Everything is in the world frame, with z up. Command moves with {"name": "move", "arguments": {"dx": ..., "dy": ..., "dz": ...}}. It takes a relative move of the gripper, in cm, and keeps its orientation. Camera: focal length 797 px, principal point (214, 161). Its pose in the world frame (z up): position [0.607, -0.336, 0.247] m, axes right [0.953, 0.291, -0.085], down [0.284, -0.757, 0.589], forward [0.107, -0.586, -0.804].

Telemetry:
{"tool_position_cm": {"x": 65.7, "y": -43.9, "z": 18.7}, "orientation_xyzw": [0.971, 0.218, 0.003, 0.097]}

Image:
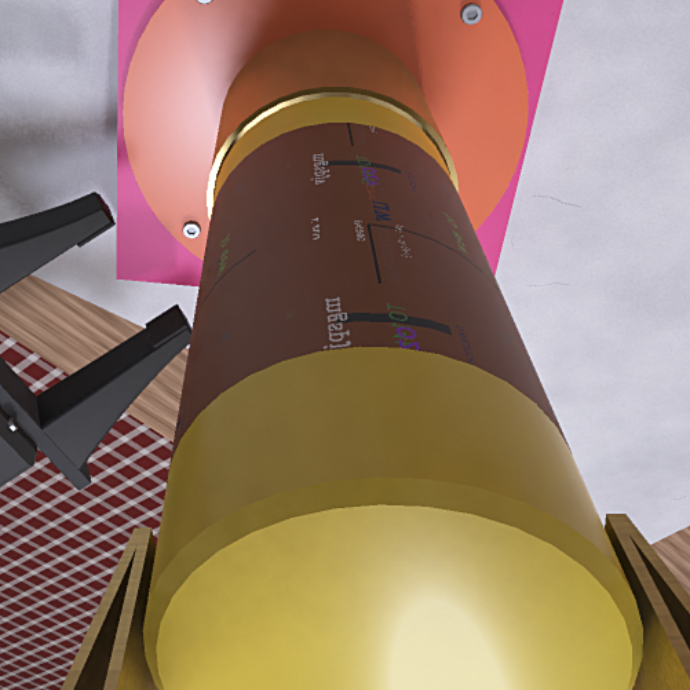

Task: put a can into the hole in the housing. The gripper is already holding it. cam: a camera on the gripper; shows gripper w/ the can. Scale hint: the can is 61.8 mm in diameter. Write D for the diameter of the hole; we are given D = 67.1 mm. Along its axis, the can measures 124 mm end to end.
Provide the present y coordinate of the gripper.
-43.9 cm

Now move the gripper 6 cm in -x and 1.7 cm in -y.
{"name": "move", "arguments": {"dx": -6.0, "dy": -1.7, "dz": 0.0}}
